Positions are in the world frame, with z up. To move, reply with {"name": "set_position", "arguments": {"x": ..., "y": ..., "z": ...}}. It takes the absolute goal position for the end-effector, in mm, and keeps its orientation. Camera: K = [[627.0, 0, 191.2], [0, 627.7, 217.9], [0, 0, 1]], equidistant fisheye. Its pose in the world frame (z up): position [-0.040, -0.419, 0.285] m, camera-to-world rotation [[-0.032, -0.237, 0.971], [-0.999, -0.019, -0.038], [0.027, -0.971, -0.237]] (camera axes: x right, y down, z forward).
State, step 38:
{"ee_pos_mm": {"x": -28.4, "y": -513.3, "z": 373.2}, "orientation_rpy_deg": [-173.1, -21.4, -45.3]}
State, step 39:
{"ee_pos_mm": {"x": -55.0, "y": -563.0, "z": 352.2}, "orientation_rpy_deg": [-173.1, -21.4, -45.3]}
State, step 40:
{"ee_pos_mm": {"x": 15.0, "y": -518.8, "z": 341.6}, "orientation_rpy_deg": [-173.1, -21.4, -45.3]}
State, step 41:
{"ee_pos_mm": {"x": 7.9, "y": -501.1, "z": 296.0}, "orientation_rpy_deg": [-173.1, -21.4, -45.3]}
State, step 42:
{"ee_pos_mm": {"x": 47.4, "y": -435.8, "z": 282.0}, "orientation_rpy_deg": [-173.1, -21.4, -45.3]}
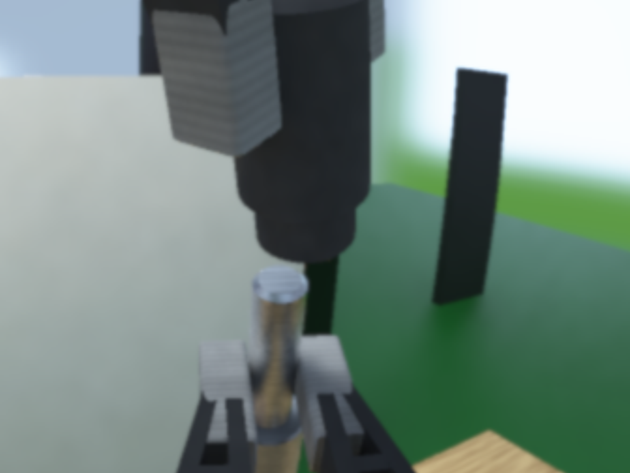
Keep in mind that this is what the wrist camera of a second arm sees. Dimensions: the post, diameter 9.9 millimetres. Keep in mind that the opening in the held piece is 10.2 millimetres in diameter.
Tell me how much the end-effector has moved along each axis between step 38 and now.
{"x": 75.8, "y": 77.5, "z": -91.2}
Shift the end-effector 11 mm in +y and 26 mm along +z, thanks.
{"name": "set_position", "arguments": {"x": 47.4, "y": -424.8, "z": 308.0}}
